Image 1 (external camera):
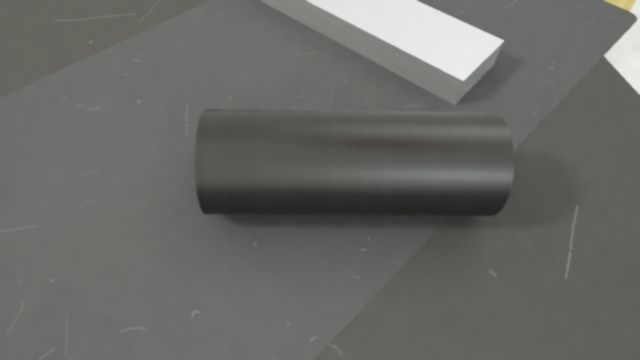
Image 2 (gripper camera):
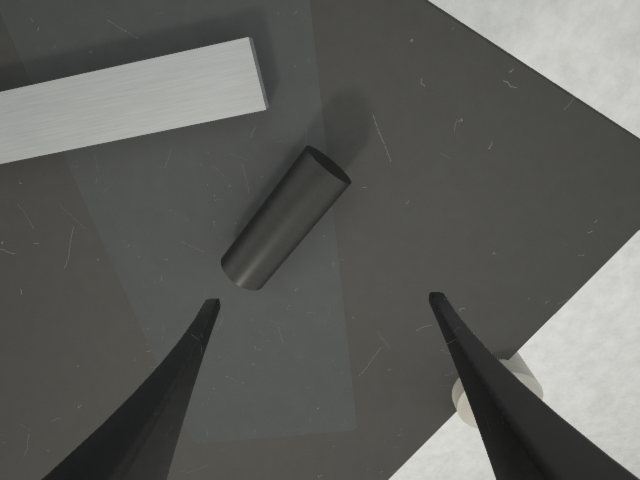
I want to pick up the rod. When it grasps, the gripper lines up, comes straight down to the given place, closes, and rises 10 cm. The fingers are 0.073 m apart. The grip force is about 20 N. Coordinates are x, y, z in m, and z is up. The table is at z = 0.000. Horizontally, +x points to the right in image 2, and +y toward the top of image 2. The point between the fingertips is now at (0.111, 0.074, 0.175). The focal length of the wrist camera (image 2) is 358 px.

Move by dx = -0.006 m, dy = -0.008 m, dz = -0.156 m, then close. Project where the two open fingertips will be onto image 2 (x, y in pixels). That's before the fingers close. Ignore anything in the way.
(262, 184) and (360, 181)

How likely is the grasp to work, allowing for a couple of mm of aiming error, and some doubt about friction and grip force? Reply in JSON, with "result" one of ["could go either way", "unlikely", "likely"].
{"result": "could go either way"}

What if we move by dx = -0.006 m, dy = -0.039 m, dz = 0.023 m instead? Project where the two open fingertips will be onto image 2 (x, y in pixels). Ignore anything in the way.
(200, 436) and (413, 431)

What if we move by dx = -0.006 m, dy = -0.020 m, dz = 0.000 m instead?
(210, 346) and (404, 341)

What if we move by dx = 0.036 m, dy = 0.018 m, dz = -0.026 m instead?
(322, 225) and (508, 219)

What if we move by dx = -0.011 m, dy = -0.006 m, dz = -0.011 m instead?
(199, 297) and (389, 292)

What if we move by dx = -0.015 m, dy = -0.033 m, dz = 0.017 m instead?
(179, 408) and (387, 403)

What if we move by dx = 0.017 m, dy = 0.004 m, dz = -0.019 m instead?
(273, 264) and (460, 259)

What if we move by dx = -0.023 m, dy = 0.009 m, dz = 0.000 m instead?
(149, 280) and (365, 273)

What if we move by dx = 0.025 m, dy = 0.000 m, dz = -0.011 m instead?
(294, 285) and (488, 279)
